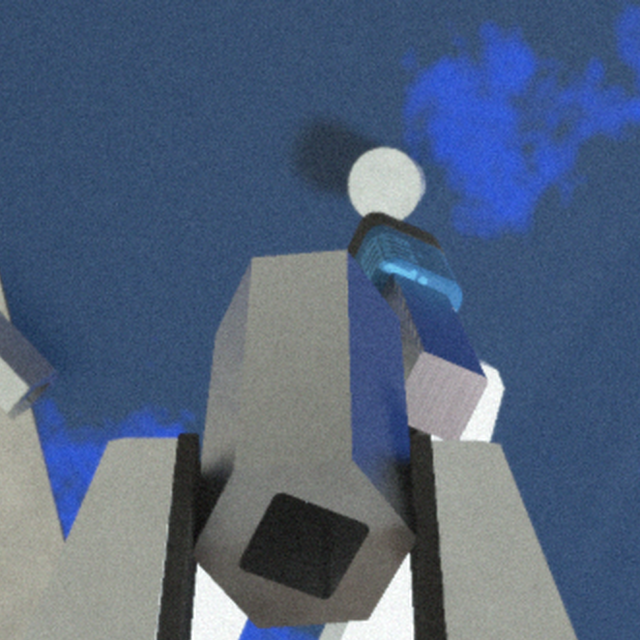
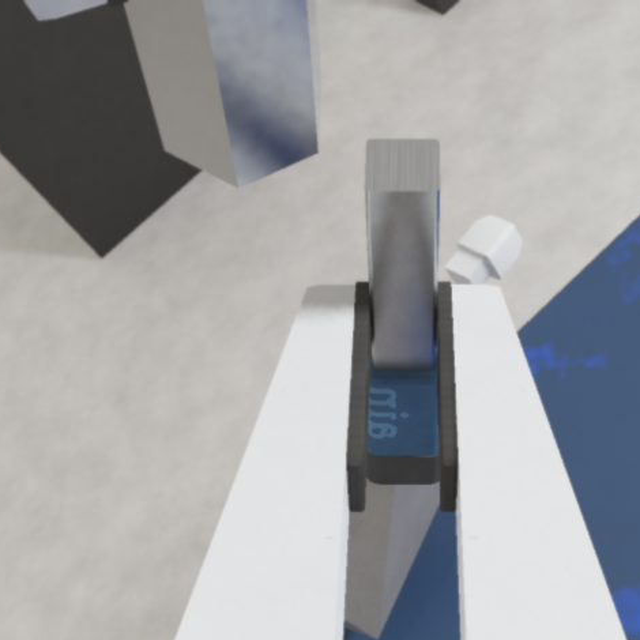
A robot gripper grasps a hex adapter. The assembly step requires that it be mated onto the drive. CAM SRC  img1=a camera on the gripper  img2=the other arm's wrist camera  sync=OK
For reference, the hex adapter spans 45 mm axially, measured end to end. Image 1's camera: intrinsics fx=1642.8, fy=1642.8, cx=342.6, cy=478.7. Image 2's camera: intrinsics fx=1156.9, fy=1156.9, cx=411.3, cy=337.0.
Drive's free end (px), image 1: (439, 398)
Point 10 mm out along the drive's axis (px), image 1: (450, 426)
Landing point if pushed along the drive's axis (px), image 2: (249, 146)
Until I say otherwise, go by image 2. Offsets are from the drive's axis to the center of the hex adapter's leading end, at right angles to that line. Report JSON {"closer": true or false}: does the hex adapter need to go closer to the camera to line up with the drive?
{"closer": true}
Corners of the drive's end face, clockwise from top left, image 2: (366, 139), (439, 139), (440, 190), (364, 190)
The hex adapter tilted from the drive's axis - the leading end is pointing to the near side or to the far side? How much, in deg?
Far side, 12°
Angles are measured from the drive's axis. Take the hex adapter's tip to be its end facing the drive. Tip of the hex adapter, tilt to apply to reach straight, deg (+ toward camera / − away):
12°
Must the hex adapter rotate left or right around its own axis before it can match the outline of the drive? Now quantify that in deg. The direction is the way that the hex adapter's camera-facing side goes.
0°
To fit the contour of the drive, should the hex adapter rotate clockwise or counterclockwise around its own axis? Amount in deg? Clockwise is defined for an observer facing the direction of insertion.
0°
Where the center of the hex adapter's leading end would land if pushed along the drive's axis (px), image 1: (305, 313)
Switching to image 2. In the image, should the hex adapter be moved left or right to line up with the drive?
Right
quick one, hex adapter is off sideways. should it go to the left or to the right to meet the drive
to the right
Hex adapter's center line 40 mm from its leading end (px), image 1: (304, 517)
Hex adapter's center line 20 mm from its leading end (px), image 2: (226, 5)
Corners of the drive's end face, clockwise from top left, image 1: (421, 350), (490, 379), (457, 445), (389, 417)
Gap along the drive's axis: 4.9 mm
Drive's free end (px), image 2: (402, 164)
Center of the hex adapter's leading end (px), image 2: (244, 117)
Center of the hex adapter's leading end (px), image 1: (307, 325)
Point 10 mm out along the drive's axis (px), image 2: (402, 103)
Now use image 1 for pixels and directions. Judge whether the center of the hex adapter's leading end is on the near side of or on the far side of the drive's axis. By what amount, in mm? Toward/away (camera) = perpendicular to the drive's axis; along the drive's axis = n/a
Near side, 15.3 mm
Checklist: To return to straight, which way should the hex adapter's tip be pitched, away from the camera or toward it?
The tip should be pitched 10° away from the camera.
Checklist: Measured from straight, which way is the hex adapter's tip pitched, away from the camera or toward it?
The tip is pitched 10° toward the camera.
